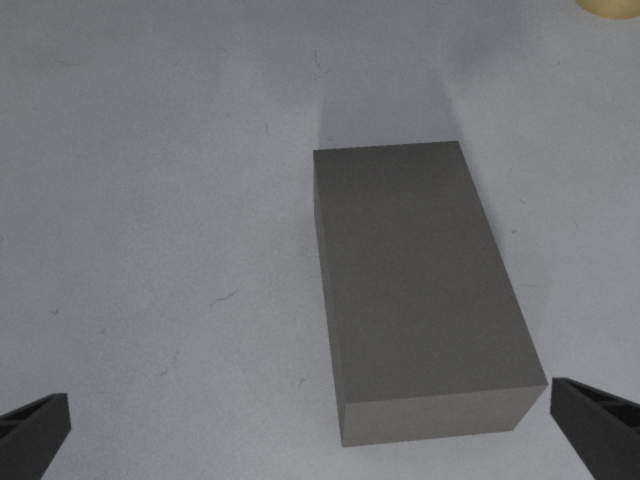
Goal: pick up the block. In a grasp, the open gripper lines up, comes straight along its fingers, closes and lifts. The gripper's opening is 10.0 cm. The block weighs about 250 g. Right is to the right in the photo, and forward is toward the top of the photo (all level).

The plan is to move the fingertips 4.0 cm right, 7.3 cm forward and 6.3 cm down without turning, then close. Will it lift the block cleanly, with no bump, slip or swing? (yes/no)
yes

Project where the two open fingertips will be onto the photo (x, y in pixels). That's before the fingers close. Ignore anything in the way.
(288, 285) and (551, 278)

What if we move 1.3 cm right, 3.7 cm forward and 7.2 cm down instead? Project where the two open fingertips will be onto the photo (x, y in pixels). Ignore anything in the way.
(208, 384) and (493, 375)

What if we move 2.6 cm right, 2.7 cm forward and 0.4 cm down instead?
(212, 307) and (620, 296)

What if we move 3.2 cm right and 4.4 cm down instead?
(245, 472) and (615, 459)

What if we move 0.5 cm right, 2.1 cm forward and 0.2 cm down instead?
(117, 326) and (544, 314)
